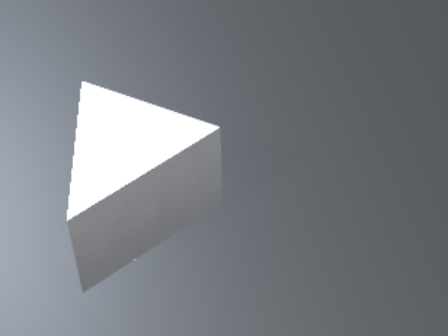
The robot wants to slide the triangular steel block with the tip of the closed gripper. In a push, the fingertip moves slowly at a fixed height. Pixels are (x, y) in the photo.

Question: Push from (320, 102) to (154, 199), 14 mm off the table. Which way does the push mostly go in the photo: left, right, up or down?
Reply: left

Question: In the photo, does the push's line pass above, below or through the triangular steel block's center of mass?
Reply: Below it

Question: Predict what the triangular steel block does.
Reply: It slides, and turns clockwise by about 60° (seen from above).
